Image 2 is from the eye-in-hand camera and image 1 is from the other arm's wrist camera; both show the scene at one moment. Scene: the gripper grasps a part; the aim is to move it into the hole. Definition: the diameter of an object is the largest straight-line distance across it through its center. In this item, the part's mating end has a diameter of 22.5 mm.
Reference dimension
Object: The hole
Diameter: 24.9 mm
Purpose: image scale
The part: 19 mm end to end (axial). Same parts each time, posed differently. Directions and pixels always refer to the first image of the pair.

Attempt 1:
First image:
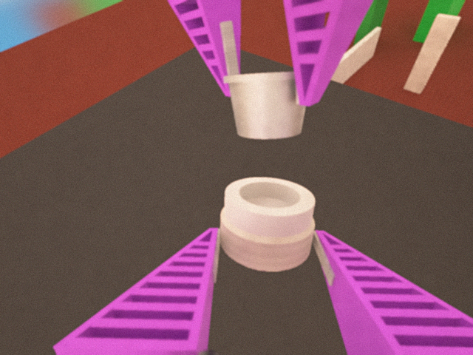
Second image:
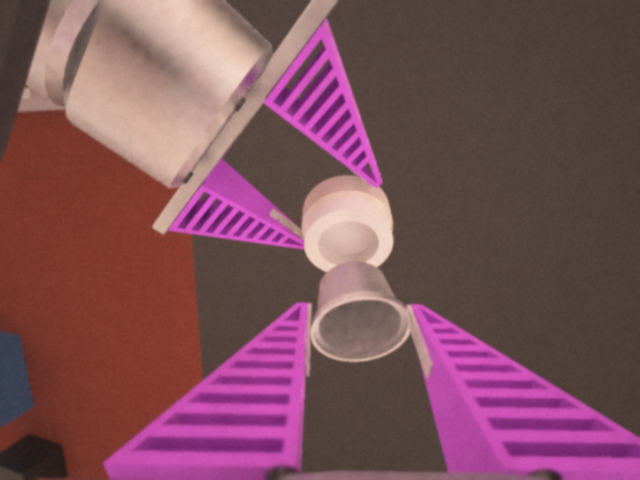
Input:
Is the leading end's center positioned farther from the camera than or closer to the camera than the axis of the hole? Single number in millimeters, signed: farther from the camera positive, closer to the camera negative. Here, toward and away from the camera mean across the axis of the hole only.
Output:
-3.3
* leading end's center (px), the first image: (268, 132)
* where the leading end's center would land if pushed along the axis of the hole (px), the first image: (262, 196)

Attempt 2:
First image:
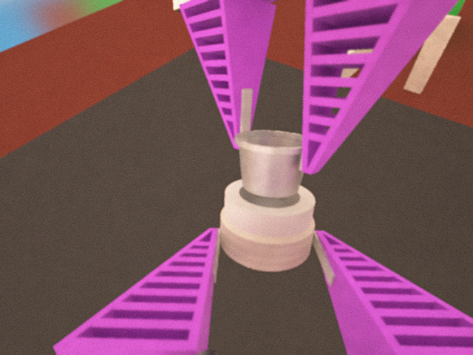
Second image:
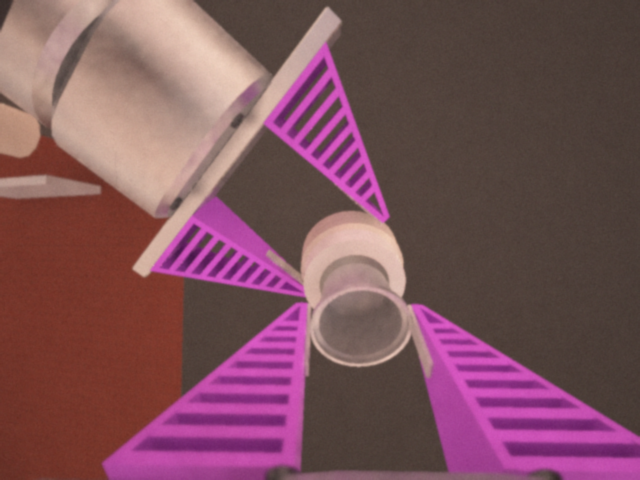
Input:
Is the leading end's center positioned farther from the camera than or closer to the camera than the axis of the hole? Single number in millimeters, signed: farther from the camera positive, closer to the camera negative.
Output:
0.0
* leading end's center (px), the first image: (270, 185)
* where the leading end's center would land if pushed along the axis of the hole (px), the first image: (269, 193)

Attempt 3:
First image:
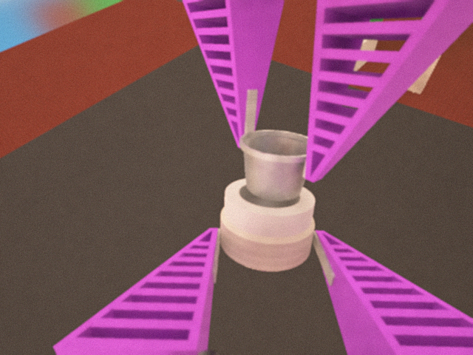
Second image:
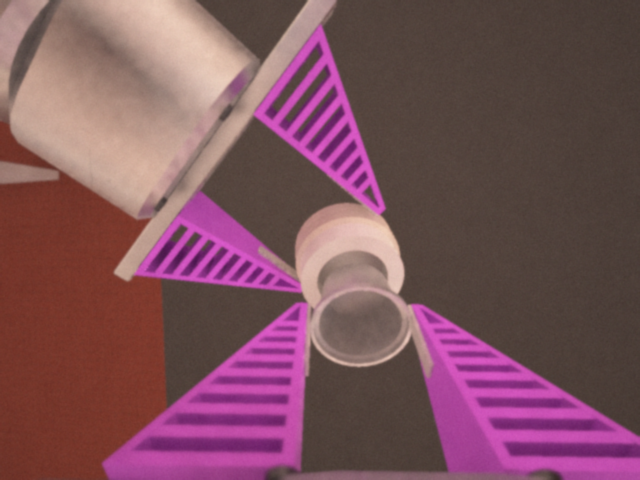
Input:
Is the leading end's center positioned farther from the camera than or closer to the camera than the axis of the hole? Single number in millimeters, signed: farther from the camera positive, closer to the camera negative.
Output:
2.6
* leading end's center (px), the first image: (273, 186)
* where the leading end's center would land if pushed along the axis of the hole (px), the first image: (272, 191)

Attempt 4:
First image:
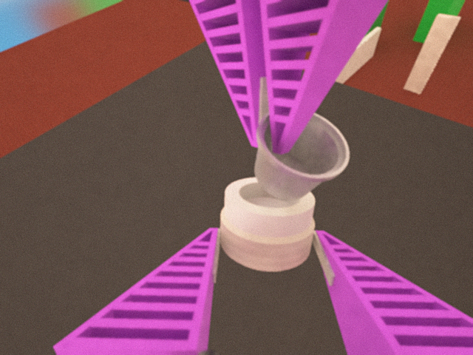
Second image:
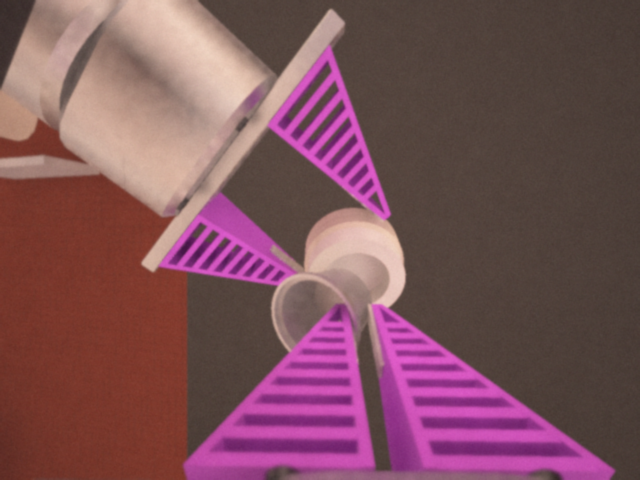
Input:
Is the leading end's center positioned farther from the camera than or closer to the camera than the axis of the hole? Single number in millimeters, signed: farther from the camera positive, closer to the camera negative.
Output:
-3.6
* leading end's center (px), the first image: (283, 174)
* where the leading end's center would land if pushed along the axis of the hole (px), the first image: (280, 198)
